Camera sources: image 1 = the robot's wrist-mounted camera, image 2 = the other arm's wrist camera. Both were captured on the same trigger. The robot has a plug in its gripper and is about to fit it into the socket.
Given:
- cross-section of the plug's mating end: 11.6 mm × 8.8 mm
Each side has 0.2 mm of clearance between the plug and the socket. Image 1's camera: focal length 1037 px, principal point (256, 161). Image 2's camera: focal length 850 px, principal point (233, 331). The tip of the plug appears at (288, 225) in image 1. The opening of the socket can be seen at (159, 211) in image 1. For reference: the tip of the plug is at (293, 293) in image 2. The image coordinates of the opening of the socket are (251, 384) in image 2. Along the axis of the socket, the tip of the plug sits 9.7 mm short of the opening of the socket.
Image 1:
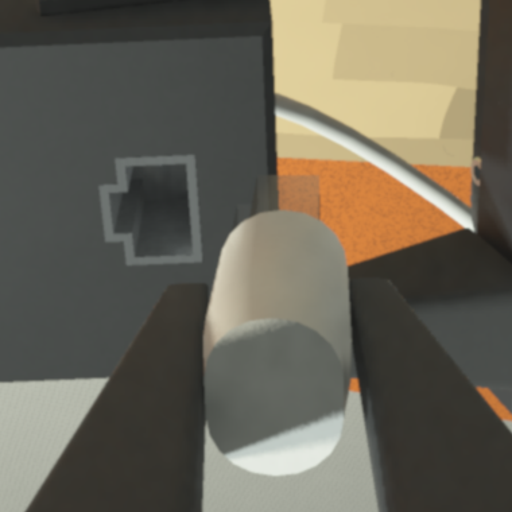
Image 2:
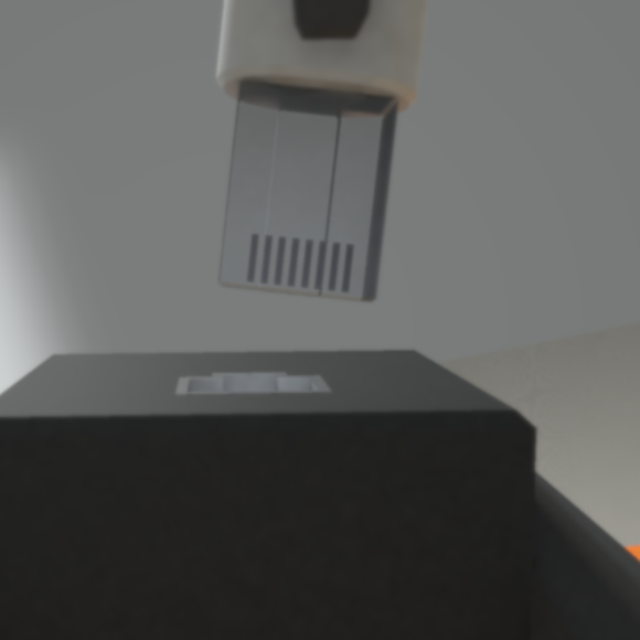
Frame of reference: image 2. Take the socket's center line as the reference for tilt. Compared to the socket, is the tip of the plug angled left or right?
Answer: Left.
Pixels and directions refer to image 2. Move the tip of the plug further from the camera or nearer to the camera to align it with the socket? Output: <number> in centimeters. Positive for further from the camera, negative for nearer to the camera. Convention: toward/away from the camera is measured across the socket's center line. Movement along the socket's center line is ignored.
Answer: 1.46
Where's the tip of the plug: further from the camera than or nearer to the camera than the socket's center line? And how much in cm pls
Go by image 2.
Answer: nearer, 1.46 cm
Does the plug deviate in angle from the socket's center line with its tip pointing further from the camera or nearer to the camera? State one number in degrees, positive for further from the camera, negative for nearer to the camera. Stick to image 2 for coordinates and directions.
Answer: -5
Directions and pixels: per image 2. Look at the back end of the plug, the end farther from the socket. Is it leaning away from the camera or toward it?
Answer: Away
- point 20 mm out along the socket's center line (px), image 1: (146, 303)
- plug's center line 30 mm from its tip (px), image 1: (277, 362)
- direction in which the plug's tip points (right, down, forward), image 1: [0.06, -0.31, 0.95]
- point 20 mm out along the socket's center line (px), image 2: (250, 172)
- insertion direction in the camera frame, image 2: [0.01, 0.99, 0.11]
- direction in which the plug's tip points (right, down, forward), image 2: [-0.11, 0.99, 0.04]
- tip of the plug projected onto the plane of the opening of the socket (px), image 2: (293, 418)
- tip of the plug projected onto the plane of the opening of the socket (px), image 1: (285, 185)
